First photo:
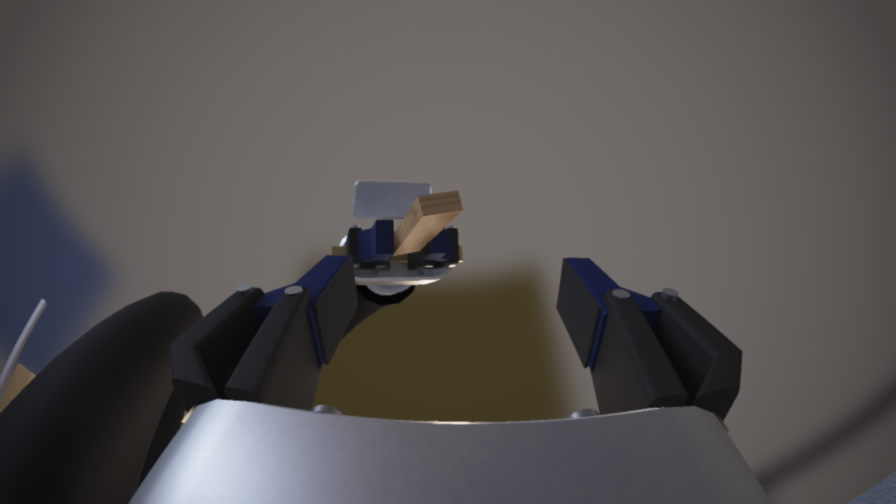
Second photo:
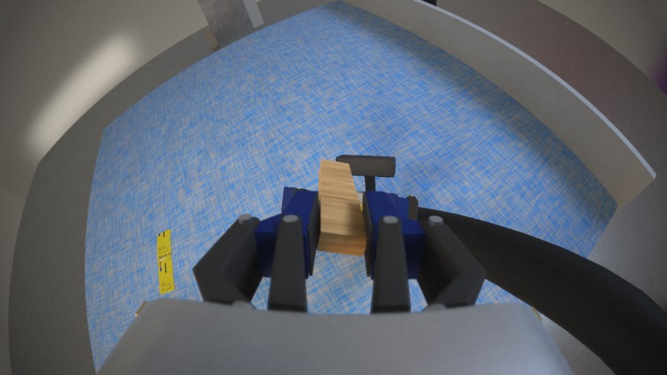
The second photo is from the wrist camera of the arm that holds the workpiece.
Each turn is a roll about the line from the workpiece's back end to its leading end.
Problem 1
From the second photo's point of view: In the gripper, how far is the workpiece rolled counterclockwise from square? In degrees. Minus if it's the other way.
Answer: -11
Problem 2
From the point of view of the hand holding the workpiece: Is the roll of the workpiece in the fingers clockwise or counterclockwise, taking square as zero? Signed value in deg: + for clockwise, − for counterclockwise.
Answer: 11
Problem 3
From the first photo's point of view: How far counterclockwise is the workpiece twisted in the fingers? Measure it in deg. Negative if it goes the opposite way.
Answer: 11
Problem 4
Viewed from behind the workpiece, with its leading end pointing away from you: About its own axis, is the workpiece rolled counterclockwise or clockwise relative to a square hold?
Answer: Clockwise
